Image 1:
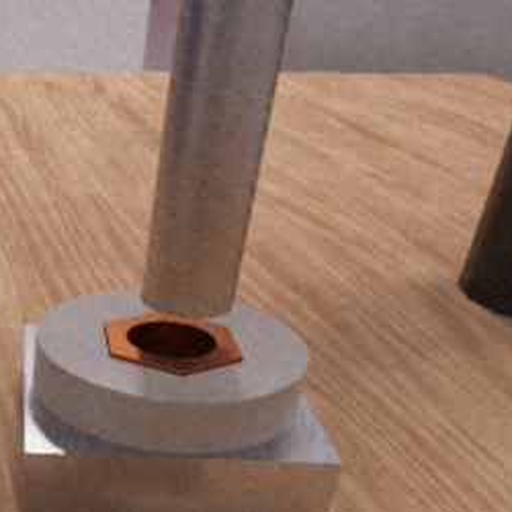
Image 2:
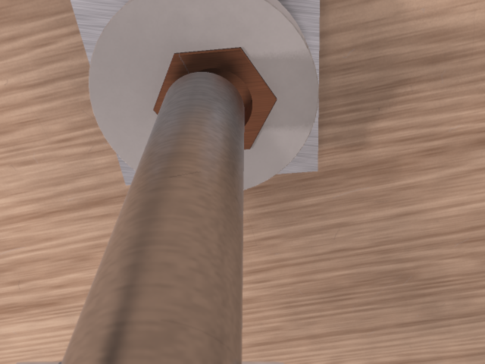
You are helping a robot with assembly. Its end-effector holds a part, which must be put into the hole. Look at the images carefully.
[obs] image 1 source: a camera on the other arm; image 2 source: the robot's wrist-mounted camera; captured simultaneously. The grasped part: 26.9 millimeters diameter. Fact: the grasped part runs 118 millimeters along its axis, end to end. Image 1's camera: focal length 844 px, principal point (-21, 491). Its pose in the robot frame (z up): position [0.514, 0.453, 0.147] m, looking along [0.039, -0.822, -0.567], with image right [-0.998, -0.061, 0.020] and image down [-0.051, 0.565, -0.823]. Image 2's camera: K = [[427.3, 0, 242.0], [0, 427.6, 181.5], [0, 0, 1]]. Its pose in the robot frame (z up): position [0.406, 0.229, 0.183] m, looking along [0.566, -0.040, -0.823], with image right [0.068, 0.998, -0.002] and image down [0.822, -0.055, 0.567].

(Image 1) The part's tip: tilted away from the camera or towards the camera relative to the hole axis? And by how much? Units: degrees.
0 deg
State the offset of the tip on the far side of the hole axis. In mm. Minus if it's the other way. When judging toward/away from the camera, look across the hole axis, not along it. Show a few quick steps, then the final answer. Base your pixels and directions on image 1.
Image 1: tip at (186, 301), hole at (171, 338)
Image 2: tip at (204, 111), hole at (214, 105)
Let g be the gap along the axis, d the offset away from image 1's camera, and s the offset to the right in image 1
s ≈ 2.6 mm
In image 1 it looks 11.4 mm out along the axis: 0.92 g + 0.4 d = 11.4
In image 2 it looks -3.2 mm across the axis (right is positive): -1.0 d - 0.03 s = -3.2
Solving: g = 11.0 mm, d = 3.1 mm
=> 3.1
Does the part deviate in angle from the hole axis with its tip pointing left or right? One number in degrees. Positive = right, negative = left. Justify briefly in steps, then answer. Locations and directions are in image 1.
Tip at (186, 301)
50 mm back along its center line: (216, 119)
If it were straight, that would be at (216, 119)
The difference has a component of 0.3 px left
At about 3.91 px/mm, that's 0.3 / 3.91 = 0.1 mm
Its rear end leans asin(0.1 / 50) = 0° that way
=> 0
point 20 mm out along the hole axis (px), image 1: (181, 274)
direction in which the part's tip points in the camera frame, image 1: [-0.02, 0.83, 0.56]
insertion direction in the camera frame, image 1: [-0.02, 0.82, 0.57]
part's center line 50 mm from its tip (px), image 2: (186, 202)
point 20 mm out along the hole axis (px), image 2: (211, 131)
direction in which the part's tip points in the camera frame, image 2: [0.01, -0.57, 0.82]
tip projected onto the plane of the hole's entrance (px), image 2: (206, 97)
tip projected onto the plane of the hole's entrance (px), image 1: (180, 335)
